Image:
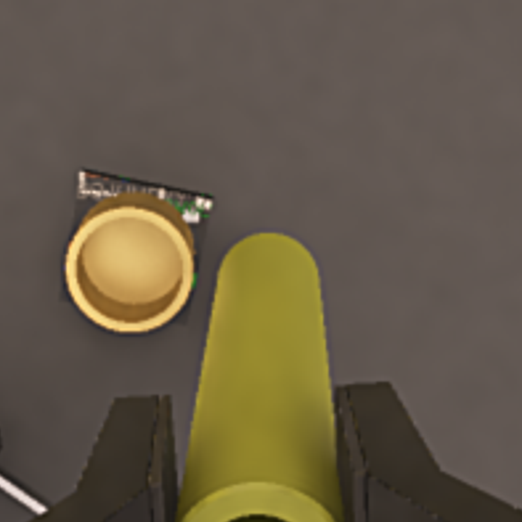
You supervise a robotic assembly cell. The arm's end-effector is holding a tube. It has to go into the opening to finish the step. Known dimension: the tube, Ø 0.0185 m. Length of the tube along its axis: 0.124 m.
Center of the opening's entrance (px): [129, 270]
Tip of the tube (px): [268, 282]
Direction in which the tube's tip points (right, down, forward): [0.03, -0.34, 0.94]
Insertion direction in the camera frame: [-0.01, -0.34, 0.94]
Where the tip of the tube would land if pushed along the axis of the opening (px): [267, 274]
